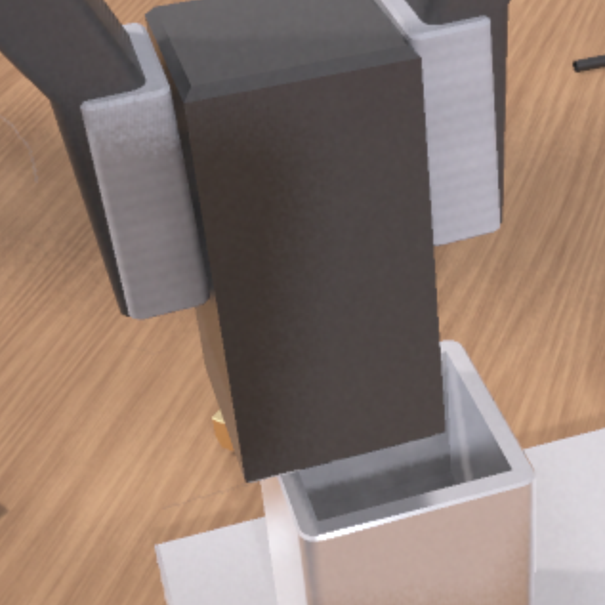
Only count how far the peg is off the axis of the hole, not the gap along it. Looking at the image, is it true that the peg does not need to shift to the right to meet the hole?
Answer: No

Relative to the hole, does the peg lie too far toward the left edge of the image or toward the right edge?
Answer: It lies too far toward the left edge.

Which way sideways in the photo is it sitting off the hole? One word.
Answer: left

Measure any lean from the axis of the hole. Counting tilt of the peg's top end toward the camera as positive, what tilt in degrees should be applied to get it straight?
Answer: 3°

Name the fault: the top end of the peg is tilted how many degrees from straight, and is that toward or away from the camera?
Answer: 3 degrees away from the camera

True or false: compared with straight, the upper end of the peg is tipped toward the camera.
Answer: False

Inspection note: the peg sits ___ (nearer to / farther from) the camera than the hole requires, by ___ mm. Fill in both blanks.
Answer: Nearer to, 2.8 mm

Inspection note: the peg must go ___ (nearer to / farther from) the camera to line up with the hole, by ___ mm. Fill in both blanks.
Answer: Farther from, 2.8 mm

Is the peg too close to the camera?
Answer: Yes.
